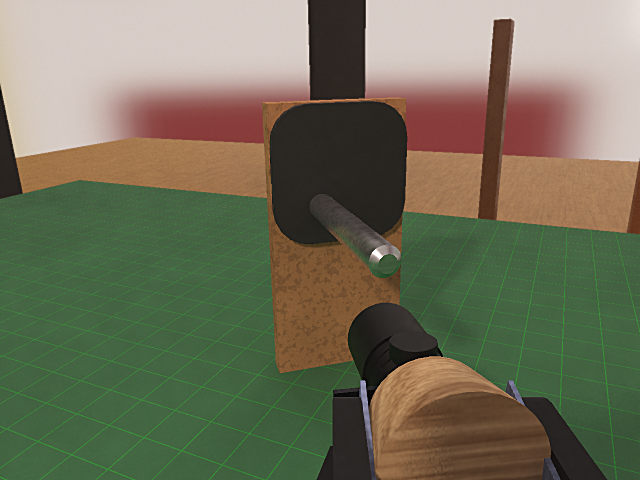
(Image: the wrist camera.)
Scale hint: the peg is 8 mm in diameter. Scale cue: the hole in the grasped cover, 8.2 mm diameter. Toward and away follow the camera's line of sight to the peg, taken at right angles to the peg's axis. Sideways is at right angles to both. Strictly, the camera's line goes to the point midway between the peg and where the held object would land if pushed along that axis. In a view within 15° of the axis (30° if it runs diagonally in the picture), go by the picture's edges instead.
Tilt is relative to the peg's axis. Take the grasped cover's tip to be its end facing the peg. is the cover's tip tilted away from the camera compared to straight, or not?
yes

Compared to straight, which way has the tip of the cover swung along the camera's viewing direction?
Away from the camera

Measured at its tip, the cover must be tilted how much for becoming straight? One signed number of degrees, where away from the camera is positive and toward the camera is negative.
-10°

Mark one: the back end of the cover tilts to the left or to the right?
left

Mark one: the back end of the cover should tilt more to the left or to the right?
right

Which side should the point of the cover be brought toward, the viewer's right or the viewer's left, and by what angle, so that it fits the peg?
The viewer's left, 3°

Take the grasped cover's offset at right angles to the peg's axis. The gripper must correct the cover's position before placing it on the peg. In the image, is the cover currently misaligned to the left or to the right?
To the left

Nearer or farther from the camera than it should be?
farther

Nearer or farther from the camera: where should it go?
nearer

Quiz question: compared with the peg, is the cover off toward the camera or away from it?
Away from it
